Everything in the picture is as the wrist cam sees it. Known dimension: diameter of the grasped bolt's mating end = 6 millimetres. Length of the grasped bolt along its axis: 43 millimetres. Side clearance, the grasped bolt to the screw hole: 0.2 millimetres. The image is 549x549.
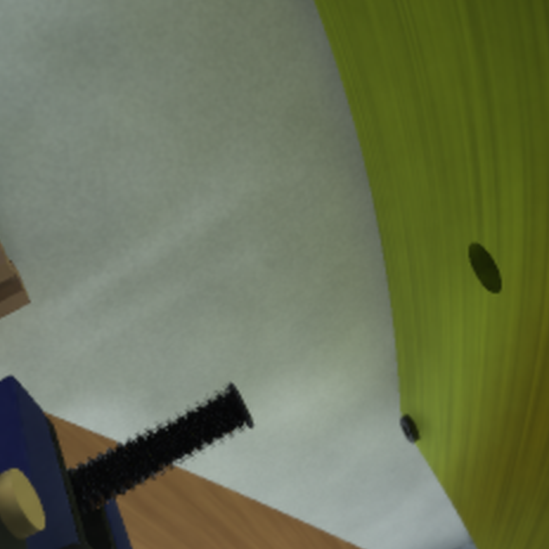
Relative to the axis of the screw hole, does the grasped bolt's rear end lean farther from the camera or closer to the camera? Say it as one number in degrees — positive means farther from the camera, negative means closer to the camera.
-0.6
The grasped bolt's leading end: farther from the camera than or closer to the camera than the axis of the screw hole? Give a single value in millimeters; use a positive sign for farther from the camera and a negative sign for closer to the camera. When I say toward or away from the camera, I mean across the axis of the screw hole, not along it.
0.6
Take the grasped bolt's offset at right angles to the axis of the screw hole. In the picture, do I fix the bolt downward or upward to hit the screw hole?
Fix it downward in the picture.
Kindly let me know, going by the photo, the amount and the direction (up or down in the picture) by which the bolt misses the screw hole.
Up, 0.8 mm
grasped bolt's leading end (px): (243, 404)
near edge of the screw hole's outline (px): (494, 261)
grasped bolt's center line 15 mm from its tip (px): (128, 465)
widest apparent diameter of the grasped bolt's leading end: 52 px
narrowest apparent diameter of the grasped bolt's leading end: 4 px
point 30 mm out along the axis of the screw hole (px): (283, 390)
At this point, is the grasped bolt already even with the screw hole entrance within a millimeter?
no
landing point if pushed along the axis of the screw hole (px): (479, 262)
